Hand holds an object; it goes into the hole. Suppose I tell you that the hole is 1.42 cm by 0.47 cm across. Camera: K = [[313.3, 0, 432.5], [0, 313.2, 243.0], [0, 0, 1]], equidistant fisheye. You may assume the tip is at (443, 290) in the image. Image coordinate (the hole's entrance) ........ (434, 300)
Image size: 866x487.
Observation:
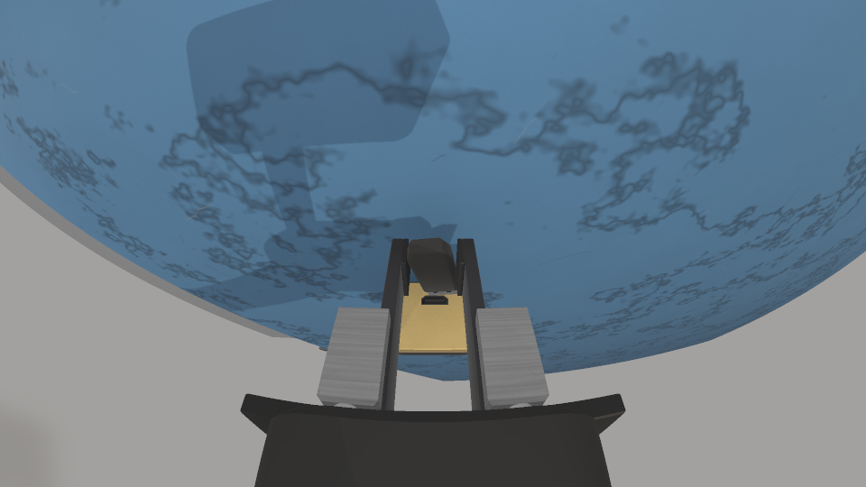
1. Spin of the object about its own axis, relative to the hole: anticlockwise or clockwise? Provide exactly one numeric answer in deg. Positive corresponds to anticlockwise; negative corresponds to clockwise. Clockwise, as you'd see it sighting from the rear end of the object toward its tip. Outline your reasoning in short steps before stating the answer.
Across its tip, its midline runs from (429, 291) to (457, 289)
Matched to the hole, that would run from (429, 291) to (457, 289)
So it's rolled about 0°
So: 0
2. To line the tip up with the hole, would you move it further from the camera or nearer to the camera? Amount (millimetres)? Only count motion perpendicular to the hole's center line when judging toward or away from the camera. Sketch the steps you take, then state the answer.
Tip at (443, 290), hole at (434, 300)
Gap along the axis ≈ 29.1 mm
Pushed straight in, it lands at (441, 307)
Its miss has a component of 7.3 px nearer to the camera
Scale that way ≈ 1.66 px/mm
Offset = 7.3 / 1.66 = 4.4 mm
So: further, 4.4 mm
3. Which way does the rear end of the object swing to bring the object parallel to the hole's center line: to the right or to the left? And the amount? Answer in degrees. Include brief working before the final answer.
Tip at (443, 290)
30 mm back along its center line: (433, 265)
If it were straight, that would be at (445, 264)
The difference has a component of 12.2 px to the left
At about 2.52 px/mm, that's 12.2 / 2.52 = 4.8 mm
Its rear end leans asin(4.8 / 30) = 9° that way, so its tip points to the right
So: right, 9°
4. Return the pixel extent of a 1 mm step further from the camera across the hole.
1.6
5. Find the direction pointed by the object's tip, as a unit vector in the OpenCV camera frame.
[0.16, 0.47, 0.87]
